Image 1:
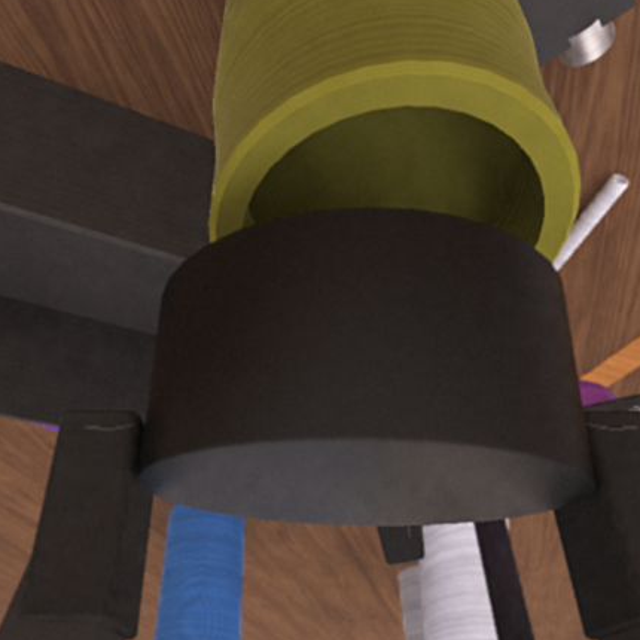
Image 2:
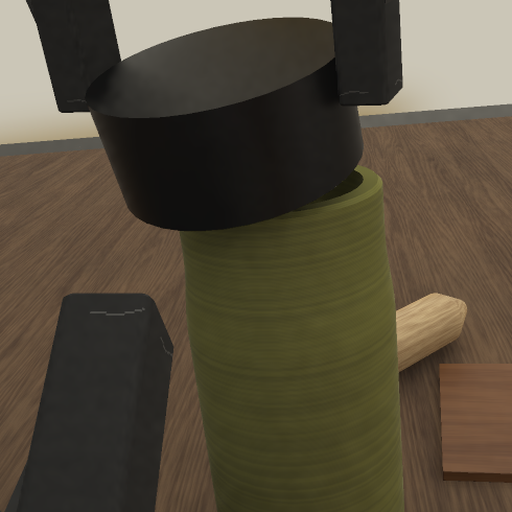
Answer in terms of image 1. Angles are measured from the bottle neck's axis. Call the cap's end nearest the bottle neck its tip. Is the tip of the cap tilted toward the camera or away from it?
toward
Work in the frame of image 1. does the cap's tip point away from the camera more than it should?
no
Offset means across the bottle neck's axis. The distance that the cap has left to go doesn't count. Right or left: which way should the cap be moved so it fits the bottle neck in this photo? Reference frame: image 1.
right
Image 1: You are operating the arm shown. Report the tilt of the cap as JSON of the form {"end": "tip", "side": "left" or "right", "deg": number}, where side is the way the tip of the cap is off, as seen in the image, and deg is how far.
{"end": "tip", "side": "right", "deg": 5}
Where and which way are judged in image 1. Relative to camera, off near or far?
Far
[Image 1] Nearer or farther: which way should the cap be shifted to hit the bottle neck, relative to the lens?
Nearer
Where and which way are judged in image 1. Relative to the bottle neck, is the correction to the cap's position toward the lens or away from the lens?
Toward the lens
